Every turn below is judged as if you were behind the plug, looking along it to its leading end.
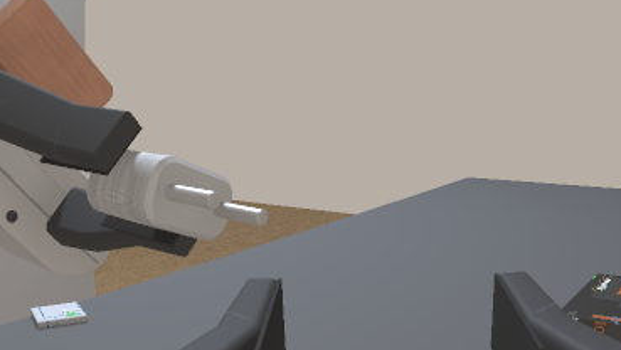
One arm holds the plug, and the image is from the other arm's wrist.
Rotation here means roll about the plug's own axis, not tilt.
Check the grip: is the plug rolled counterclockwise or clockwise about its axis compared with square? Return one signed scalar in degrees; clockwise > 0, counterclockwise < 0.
24
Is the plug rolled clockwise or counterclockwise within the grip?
clockwise
